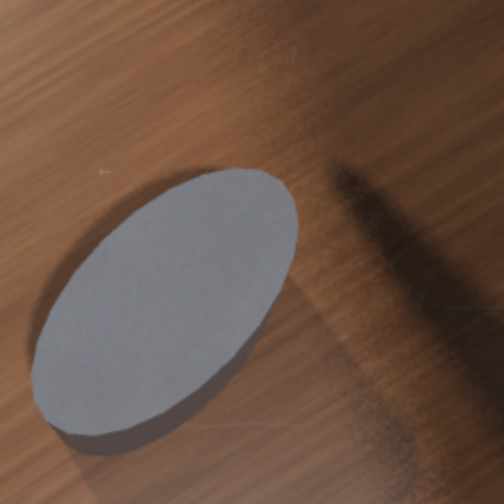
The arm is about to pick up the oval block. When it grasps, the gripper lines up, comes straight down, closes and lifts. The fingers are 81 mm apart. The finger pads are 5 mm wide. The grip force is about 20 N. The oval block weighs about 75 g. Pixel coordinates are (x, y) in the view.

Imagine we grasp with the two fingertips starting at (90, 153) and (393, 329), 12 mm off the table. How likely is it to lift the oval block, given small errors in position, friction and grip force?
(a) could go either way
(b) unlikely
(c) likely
a
